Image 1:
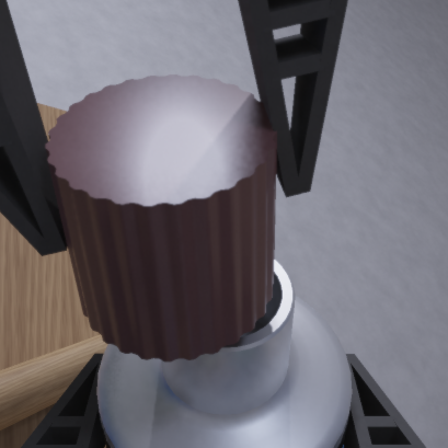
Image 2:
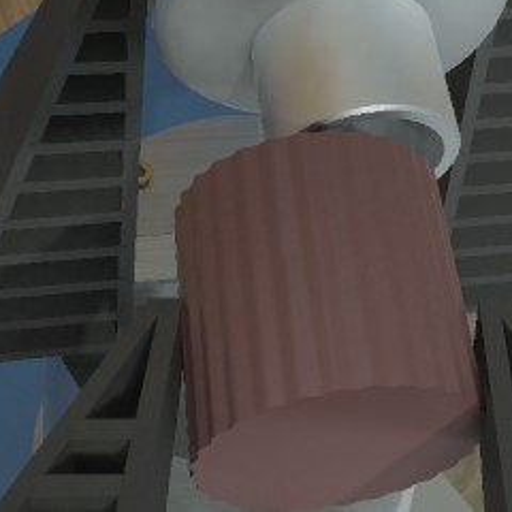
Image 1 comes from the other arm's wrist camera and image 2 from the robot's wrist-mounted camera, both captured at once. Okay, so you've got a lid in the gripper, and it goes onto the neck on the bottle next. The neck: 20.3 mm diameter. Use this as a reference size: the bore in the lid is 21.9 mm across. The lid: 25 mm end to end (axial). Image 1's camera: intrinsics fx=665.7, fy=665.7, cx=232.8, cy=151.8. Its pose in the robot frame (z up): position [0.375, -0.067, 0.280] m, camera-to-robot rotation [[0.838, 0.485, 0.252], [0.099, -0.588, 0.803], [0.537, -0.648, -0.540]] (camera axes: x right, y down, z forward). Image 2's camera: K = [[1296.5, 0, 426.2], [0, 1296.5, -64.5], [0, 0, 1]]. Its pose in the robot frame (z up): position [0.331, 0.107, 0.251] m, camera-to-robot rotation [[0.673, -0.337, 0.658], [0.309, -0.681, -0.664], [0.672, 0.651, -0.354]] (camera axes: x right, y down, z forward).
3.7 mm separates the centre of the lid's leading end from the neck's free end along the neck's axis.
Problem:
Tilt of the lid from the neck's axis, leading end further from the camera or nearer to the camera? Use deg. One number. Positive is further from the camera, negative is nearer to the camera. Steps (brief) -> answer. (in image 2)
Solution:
If it were straight, the lid would be seen about 61° from end-on
It's seen about 59° from end-on
Its back end leans 61 - 59 = 2° nearer to the camera, so its leading end points further from the camera
So: 2

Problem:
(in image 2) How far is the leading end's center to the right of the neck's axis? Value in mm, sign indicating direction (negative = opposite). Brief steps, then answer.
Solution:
Leading end at (307, 206), neck at (366, 163)
Gap along the axis ≈ 3.7 mm
Pushed straight on, it lands at (302, 174)
Its miss has a component of 65.6 px to the left
Scale that way ≈ 9.66 px/mm
Offset = 65.6 / 9.66 = 6.8 mm
So: -6.8

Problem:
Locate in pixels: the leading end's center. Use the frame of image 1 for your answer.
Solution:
(177, 280)

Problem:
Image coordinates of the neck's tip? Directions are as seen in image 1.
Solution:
(225, 291)

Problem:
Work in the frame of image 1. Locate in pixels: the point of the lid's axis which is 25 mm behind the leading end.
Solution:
(162, 133)

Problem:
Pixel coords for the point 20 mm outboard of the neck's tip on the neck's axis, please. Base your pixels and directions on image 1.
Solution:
(225, 186)

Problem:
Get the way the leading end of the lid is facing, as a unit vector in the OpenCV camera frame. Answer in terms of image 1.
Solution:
[0.02, 0.81, 0.59]

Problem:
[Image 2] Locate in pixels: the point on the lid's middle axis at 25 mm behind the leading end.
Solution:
(341, 448)

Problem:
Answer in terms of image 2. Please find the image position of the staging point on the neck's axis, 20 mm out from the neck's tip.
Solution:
(404, 344)

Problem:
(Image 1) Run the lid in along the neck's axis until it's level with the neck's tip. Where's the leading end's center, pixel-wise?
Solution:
(178, 298)

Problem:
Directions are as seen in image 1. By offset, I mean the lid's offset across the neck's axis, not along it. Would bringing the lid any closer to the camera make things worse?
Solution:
Yes

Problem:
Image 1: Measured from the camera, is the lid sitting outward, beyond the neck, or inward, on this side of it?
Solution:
Inward
